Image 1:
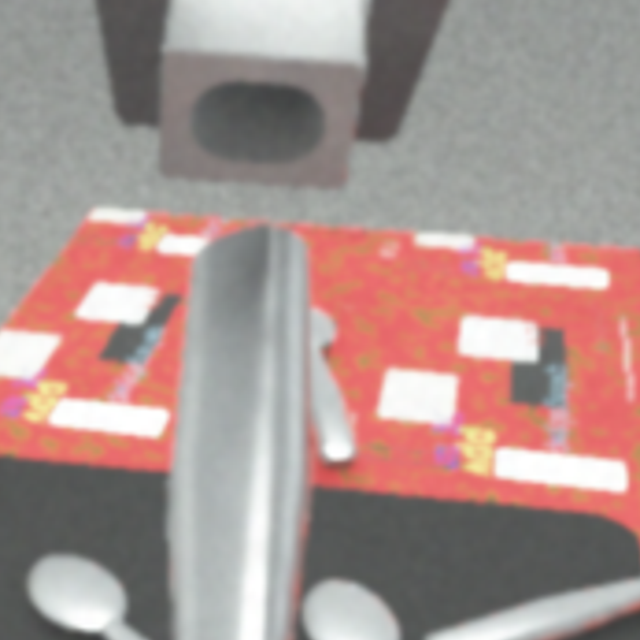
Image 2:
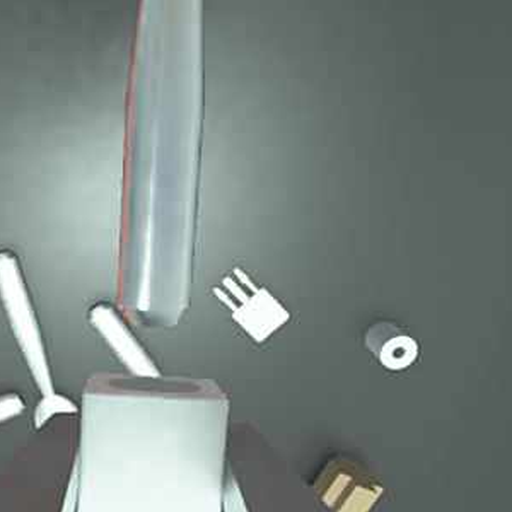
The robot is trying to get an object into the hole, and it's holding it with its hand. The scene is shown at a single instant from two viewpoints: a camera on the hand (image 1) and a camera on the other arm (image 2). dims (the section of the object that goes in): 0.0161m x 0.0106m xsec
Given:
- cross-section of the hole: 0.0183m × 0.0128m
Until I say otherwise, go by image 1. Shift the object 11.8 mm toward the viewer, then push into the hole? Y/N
No. Swing the object's tail end 6° away from the viewer, pivoting on its leading end. Roll it 23° clockwise, as seen from its tail end. Then make that move, and push it straight in.
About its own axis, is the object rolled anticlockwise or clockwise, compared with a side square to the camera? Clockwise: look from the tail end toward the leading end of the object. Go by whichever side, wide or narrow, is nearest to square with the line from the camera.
Anticlockwise
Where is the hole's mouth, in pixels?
[257, 123]
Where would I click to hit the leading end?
[250, 246]
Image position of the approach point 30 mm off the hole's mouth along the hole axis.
[248, 277]
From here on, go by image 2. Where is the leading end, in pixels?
[152, 323]
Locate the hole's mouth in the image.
[153, 384]
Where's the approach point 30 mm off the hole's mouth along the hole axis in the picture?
[162, 229]
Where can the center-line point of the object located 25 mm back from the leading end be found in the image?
[159, 204]
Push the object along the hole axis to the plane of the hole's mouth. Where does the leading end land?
[150, 374]
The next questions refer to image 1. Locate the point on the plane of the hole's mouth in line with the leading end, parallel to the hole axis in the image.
[253, 194]
